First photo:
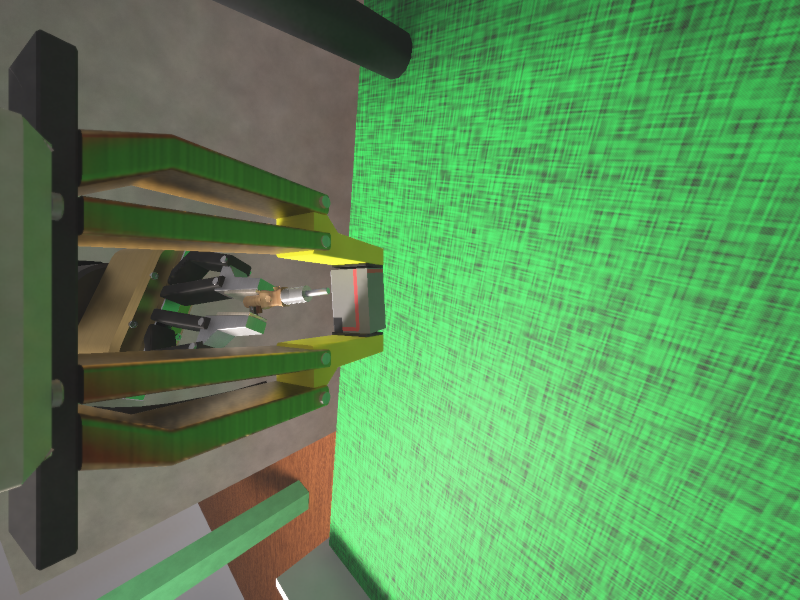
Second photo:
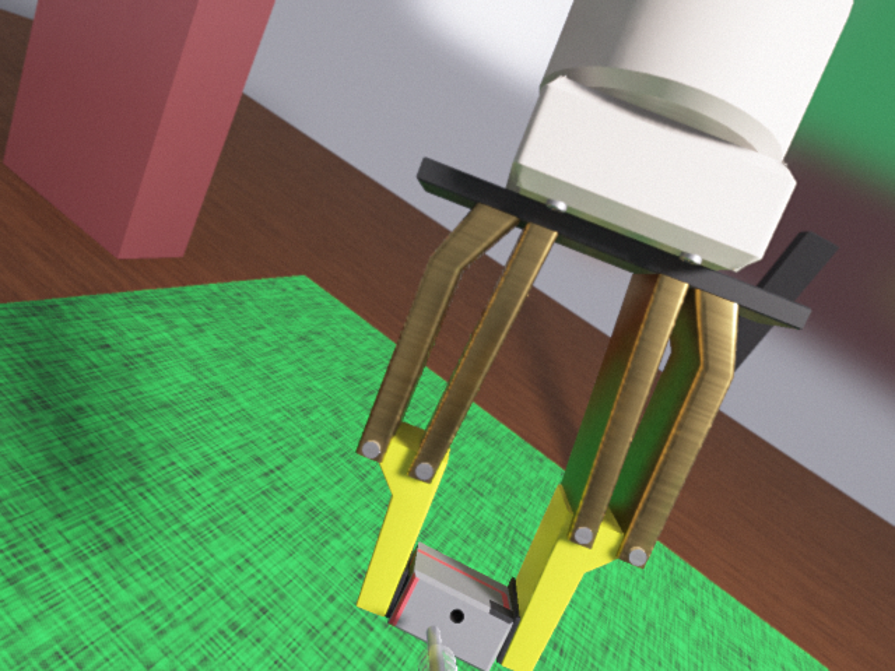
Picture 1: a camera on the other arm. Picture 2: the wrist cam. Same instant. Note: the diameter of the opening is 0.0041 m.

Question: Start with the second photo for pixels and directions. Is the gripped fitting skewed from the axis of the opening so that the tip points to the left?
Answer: yes
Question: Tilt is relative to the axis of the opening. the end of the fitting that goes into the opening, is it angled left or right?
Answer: left
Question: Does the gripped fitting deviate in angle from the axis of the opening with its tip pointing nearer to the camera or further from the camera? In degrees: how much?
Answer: 0 degrees
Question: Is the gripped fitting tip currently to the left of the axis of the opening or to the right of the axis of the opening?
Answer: left
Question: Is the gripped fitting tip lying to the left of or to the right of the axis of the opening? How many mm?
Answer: left, 6.3 mm
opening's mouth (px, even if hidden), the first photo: [337, 301]
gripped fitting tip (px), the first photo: [328, 290]
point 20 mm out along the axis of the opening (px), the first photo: [306, 301]
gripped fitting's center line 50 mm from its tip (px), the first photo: [256, 300]
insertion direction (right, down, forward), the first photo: [0.91, -0.01, -0.41]
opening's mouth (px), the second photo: [457, 616]
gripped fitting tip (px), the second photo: [432, 632]
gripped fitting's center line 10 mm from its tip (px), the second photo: [435, 654]
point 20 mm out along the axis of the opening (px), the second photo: [457, 659]
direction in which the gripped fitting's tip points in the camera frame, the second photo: [-0.10, -0.01, 1.00]
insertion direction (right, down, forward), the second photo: [0.01, 0.00, 1.00]
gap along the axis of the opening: 7.6 mm
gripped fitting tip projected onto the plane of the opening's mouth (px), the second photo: [433, 617]
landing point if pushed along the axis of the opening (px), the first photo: [340, 290]
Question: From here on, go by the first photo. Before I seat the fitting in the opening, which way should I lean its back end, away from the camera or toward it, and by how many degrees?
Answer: Away from the camera, by 2 degrees.
